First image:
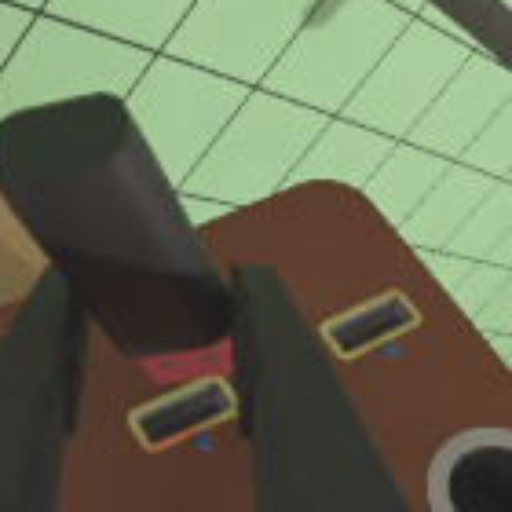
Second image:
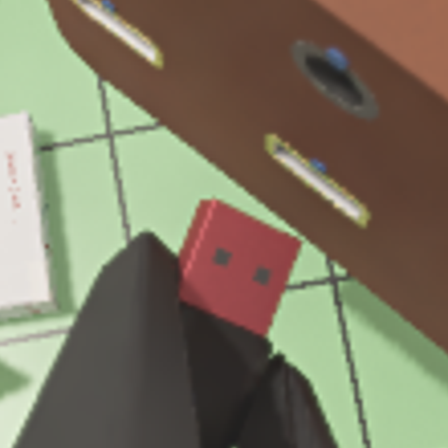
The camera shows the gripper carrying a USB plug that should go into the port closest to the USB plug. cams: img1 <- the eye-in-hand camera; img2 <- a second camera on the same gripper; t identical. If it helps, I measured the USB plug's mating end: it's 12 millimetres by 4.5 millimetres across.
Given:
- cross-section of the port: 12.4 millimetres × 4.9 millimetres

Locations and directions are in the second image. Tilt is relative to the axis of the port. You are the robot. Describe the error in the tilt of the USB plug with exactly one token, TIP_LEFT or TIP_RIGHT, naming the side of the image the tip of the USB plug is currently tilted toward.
TIP_LEFT
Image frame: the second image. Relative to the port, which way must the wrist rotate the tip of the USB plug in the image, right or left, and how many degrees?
Right, 19 degrees
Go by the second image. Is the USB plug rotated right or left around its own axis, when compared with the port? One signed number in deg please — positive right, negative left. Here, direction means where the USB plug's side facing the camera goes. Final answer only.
29
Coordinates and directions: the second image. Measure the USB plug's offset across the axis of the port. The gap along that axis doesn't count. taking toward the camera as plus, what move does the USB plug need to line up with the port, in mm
+2 mm
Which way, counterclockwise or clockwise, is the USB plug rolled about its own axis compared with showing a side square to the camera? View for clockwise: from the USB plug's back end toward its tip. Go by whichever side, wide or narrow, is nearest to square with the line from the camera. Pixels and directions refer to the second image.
Clockwise
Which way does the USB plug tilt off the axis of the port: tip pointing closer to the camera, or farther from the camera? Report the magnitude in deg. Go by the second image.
0 deg
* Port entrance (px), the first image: (184, 412)
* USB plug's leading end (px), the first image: (200, 363)
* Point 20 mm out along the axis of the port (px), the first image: (188, 327)
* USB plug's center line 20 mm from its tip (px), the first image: (152, 289)
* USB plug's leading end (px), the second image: (252, 219)
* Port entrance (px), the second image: (316, 180)
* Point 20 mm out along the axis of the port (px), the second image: (201, 314)
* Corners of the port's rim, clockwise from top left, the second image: (274, 139), (362, 208), (358, 220), (273, 153)
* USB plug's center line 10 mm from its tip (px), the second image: (220, 302)
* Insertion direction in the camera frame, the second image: [0.64, -0.76, 0.10]
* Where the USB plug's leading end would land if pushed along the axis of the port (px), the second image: (296, 168)
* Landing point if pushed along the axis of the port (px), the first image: (198, 395)
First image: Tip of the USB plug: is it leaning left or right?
Right.
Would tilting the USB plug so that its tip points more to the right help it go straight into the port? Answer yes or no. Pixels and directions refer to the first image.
no
